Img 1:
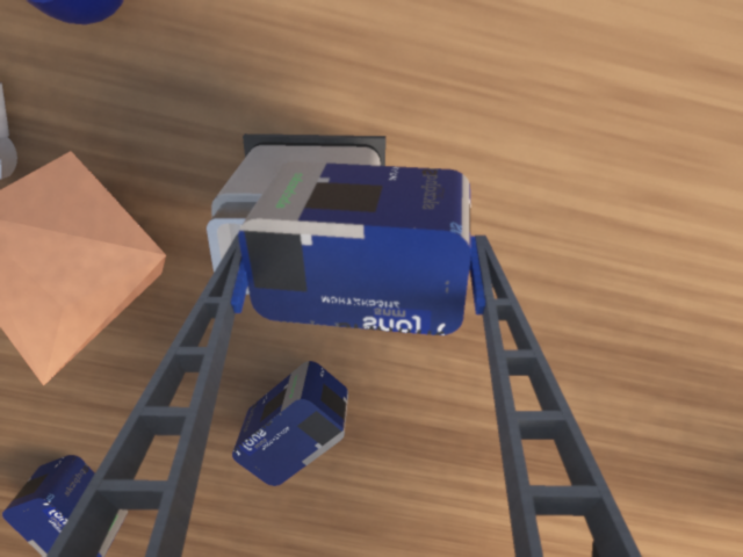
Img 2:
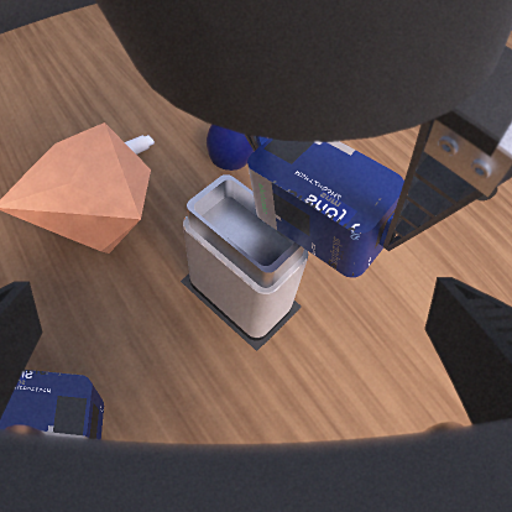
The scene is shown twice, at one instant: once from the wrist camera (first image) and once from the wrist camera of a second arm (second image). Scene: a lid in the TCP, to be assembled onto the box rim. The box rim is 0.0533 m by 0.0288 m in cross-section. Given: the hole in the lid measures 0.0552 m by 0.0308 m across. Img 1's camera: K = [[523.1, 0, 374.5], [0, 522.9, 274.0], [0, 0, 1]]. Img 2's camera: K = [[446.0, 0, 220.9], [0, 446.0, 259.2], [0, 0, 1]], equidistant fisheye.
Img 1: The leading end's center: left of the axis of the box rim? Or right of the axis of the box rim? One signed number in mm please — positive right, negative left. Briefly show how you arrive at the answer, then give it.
Leading end at (372, 214), box rim at (289, 258)
Gap along the axis ≈ 7.4 mm
Pushed straight on, it lands at (372, 205)
Its miss has a component of 69.6 px right
Scale that way ≈ 3.07 px/mm
Offset = 69.6 / 3.07 = 22.7 mm
=> 22.7

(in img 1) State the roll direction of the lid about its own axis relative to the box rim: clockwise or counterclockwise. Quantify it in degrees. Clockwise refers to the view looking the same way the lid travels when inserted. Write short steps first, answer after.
Across its leading end, its midline runs from (280, 209) to (467, 220)
Matched to the box rim, that would run from (280, 208) to (467, 221)
So it's rolled about 1° counterclockwise
=> Counterclockwise, 1°

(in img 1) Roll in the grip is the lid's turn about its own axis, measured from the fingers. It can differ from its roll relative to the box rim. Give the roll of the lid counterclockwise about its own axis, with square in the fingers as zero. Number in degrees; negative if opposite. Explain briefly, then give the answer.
Across its leading end, its midline runs from (280, 209) to (467, 220)
Square in the fingers, that would run from (280, 208) to (467, 221)
So it's rolled about 0°
=> 0

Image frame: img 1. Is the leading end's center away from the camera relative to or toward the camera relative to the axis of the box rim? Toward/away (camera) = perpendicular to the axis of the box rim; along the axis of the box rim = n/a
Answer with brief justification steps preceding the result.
Img 1: leading end at (372, 214), box rim at (289, 258)
Img 2: leading end at (323, 220), box rim at (246, 220)
Let g be the gap along the axis, d the offset away from img 1's camera, and s the offset to the right in img 1
s ≈ 22.7 mm
In img 1 it looks -20.6 mm out along the axis: 0.5 g + 0.86 d - 0.11 s = -20.6
In img 2 it looks 2.5 mm out along the axis: 0.58 g - 0.5 d - 0.64 s = 2.5
Solving: g = 7.5 mm, d = -25.4 mm
=> Toward

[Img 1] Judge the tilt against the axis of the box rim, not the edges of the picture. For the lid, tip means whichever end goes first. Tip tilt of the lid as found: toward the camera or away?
As found, the tip is tilted 8° toward the camera.

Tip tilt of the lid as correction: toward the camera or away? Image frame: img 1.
As correction, the tip should be tilted 8° away from the camera.
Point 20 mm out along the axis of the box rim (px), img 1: (279, 290)
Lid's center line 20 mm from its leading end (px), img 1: (361, 251)
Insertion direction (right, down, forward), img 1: [0.02, -0.50, 0.86]
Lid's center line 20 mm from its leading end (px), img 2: (324, 192)
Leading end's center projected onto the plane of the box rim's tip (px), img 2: (320, 230)

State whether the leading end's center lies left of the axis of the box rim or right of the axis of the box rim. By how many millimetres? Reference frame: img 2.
Right, 34.0 mm
